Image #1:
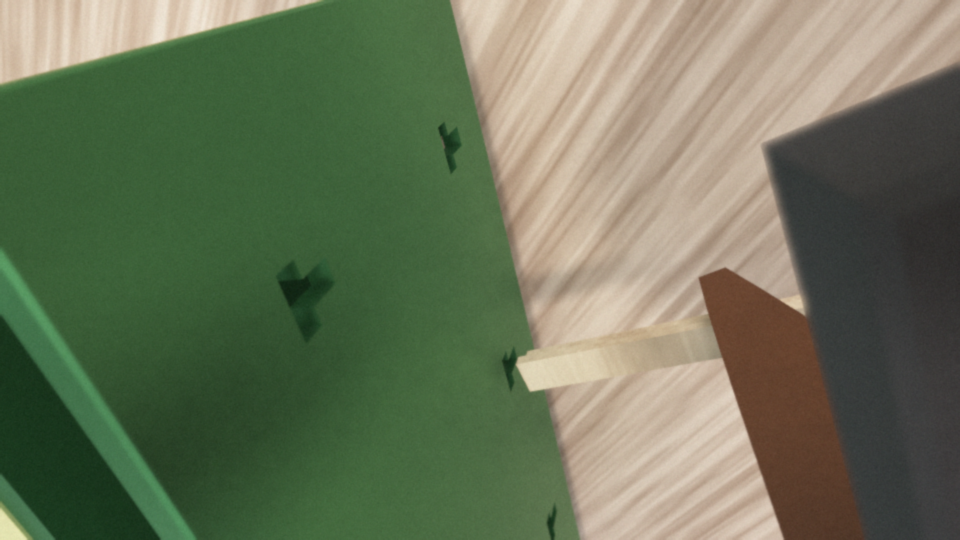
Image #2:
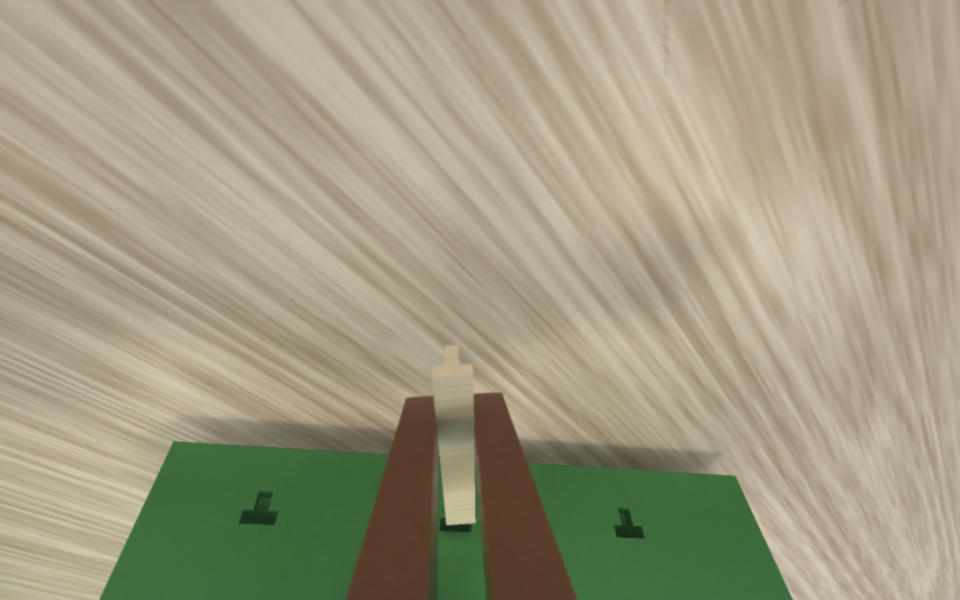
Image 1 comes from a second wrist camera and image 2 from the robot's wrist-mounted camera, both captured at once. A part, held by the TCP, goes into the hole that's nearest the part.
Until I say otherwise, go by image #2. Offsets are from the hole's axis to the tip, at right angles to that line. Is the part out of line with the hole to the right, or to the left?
right
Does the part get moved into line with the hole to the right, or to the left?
left
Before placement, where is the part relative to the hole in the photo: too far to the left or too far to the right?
It's too far to the right.
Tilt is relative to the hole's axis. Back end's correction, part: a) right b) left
a
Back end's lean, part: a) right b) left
b
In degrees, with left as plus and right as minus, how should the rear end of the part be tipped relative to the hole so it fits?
-11°
